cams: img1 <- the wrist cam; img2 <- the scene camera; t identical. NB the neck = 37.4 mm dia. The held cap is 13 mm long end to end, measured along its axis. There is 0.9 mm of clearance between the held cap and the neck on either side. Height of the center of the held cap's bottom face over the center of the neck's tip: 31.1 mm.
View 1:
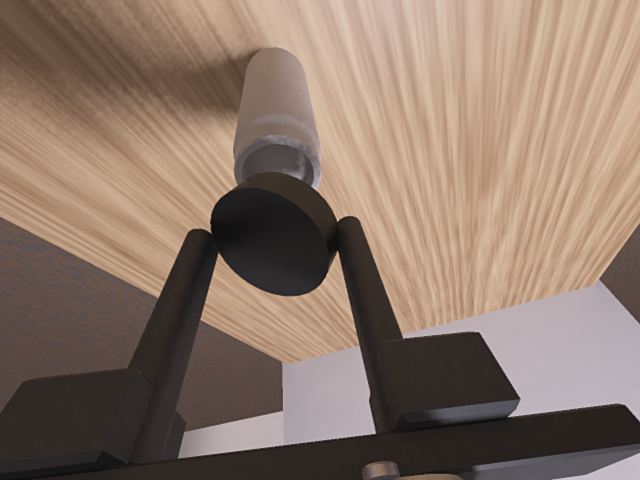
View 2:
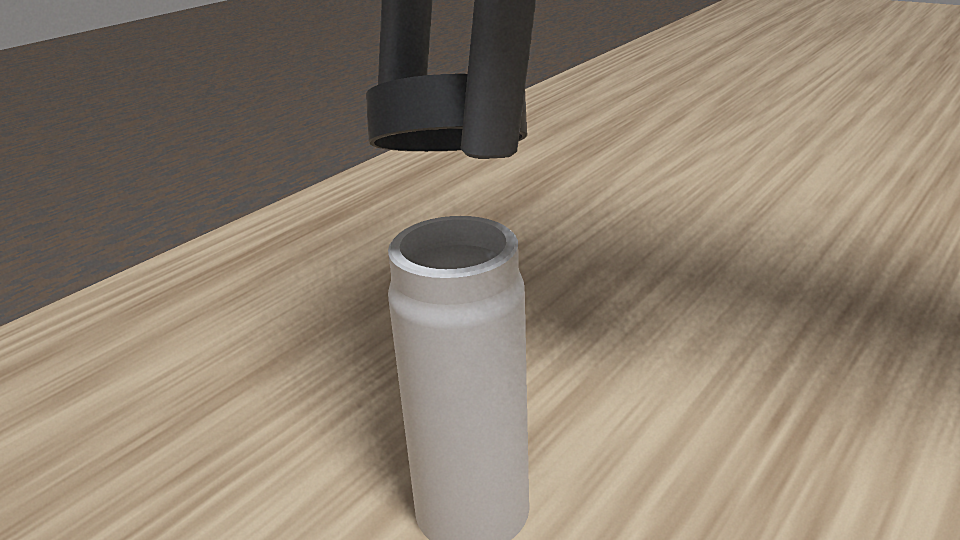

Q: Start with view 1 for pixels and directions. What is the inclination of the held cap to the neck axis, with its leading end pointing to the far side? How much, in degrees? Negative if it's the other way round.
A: 12

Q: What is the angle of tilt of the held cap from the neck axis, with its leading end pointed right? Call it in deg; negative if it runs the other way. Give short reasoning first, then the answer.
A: Leading end at (283, 228)
10 mm back along its center line: (270, 243)
If it were straight, that would be at (284, 249)
The difference has a component of 13.3 px left
At about 3.04 px/mm, that's 13.3 / 3.04 = 4.4 mm
Its rear end leans asin(4.4 / 10) = 26° that way, so its leading end points right
So: 26
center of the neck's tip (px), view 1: (278, 176)
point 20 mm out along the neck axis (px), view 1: (279, 208)
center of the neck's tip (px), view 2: (452, 242)
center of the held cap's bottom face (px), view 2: (448, 140)
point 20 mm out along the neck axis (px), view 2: (448, 178)
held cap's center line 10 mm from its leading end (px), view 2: (446, 102)
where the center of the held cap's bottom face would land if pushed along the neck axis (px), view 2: (455, 244)
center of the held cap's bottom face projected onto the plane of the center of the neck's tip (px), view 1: (281, 176)
